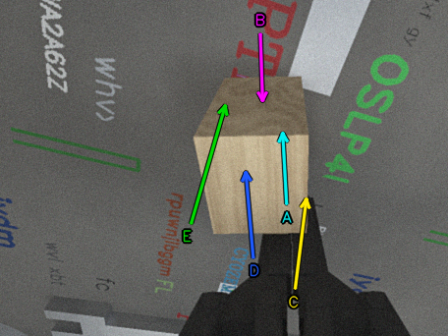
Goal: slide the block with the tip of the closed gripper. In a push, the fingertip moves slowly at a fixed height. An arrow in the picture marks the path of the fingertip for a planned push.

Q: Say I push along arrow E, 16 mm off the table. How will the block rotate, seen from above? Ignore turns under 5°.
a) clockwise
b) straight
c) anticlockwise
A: a
